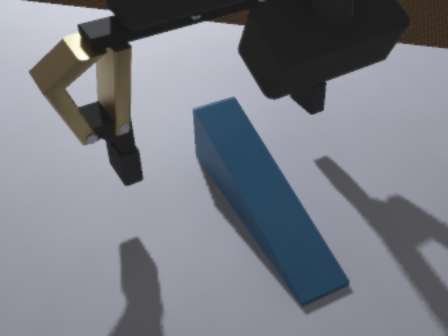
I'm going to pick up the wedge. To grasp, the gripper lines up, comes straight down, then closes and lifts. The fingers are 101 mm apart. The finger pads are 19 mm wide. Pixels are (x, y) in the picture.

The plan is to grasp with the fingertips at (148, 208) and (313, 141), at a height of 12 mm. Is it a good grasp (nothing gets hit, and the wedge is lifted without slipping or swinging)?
Yes
